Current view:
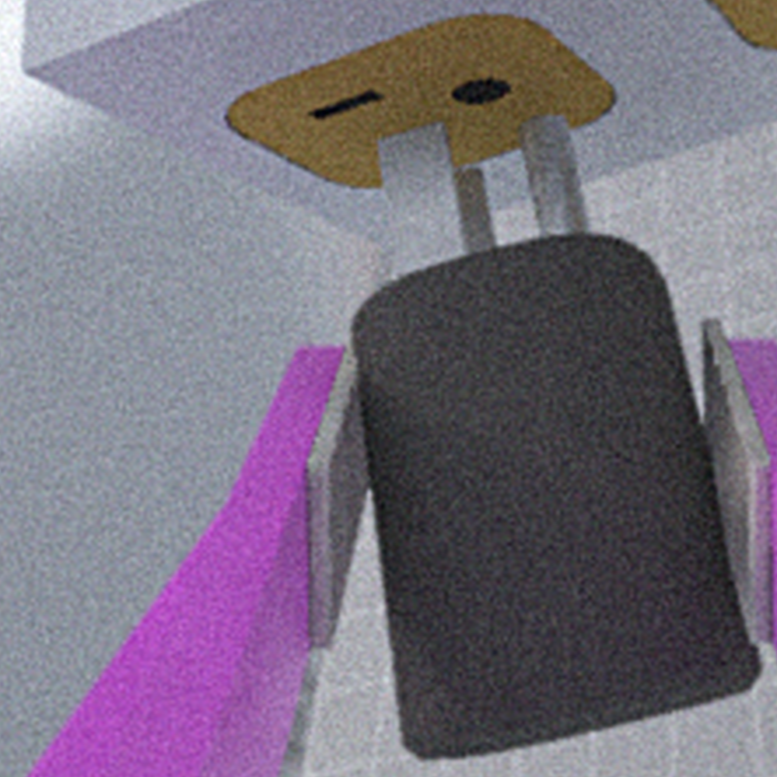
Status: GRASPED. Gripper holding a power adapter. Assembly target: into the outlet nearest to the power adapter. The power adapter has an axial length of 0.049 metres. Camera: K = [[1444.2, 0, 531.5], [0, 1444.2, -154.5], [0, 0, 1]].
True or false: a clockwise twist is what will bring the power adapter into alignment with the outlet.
False
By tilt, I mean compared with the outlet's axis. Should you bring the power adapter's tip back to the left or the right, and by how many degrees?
The right, 3°
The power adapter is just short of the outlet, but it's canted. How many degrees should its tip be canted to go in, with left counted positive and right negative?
-3°
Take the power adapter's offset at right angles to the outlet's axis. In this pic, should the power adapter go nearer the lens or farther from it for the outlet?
Nearer
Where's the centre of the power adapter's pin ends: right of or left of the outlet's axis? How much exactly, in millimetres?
right, 4.9 mm
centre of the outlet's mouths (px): [427, 110]
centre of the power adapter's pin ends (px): [482, 138]
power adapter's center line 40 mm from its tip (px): [569, 599]
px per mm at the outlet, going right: 10.5
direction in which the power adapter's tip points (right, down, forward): [-0.19, -0.81, 0.56]
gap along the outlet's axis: 3.0 mm
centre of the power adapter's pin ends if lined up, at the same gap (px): [430, 139]
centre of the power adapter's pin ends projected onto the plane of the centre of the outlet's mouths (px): [479, 109]
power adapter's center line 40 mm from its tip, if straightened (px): [544, 604]
